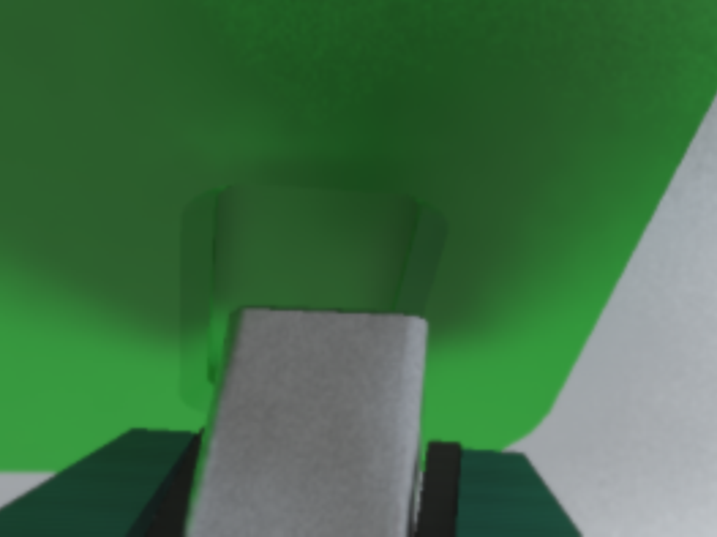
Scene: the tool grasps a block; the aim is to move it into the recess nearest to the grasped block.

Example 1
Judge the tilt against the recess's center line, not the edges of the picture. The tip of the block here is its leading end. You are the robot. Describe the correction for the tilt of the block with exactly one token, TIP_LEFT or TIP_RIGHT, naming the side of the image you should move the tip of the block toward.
TIP_LEFT
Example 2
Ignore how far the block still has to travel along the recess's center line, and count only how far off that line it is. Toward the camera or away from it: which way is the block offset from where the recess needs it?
Toward
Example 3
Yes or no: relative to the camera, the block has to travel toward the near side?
No
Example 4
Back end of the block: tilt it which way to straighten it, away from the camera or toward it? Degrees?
Toward the camera, 6°
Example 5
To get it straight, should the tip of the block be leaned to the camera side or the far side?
Lean it 6° to the far side.
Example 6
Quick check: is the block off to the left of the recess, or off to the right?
It's off to the right.
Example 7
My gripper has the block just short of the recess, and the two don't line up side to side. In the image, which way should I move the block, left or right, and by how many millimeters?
Left, 3 mm
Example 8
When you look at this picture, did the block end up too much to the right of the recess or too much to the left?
right
